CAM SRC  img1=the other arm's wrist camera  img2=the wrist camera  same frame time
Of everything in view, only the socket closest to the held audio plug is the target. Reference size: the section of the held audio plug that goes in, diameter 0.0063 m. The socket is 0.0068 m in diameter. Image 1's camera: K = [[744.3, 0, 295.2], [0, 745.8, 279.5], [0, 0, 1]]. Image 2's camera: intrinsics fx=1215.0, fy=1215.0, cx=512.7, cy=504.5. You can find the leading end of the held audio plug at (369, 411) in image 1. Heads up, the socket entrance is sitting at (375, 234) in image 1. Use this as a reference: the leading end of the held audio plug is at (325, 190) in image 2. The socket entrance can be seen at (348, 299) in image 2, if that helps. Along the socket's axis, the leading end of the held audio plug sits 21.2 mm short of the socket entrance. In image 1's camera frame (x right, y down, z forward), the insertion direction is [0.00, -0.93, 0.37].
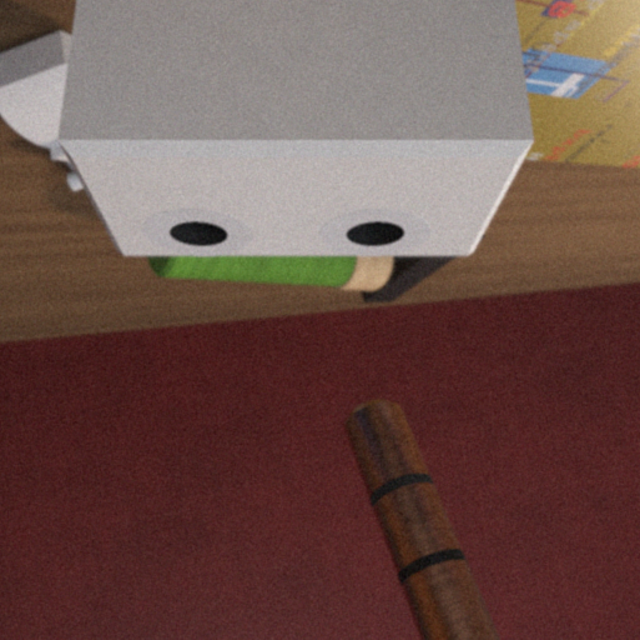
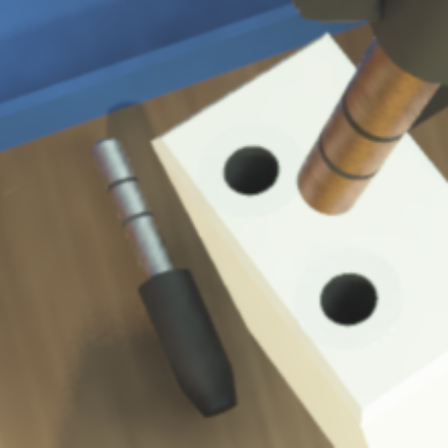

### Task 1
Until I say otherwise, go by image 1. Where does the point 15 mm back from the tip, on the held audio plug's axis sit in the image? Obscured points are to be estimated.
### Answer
(424, 549)

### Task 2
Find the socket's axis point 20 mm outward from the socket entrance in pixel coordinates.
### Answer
(382, 403)

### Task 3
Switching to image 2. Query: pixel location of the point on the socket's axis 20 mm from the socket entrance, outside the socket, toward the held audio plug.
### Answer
(323, 215)

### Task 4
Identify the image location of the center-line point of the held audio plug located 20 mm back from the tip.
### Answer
(389, 88)

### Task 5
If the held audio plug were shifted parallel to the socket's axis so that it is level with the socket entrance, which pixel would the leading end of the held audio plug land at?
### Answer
(351, 282)

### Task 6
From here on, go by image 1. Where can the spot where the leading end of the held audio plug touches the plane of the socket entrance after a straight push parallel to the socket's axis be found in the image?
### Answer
(363, 228)

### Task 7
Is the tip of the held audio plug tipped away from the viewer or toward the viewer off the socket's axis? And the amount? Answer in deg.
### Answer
17 degrees away

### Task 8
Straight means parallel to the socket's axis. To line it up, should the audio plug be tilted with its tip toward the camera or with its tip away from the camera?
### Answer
Tilt it 17° with its tip toward the camera.

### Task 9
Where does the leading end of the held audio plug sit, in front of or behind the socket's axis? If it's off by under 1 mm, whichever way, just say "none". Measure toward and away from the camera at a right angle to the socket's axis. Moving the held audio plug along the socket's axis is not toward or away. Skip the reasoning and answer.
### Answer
in front

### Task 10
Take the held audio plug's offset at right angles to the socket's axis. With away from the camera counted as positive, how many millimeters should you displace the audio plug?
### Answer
1.6 mm
